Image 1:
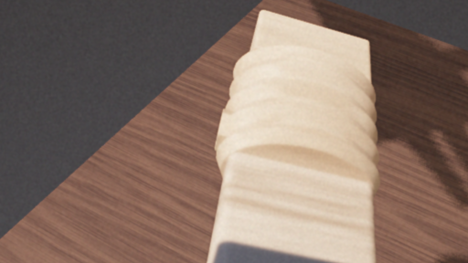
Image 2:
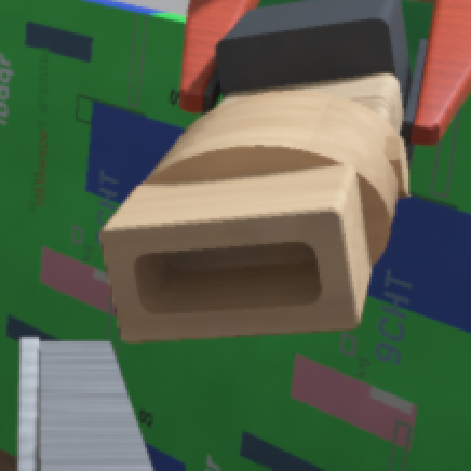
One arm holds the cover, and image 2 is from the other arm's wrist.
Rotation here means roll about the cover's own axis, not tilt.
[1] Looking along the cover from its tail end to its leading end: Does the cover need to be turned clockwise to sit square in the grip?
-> No

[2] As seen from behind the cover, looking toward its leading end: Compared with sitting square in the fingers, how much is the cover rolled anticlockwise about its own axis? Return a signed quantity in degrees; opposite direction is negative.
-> -15.3

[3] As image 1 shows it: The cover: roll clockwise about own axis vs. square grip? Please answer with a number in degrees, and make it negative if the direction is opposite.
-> +15.3
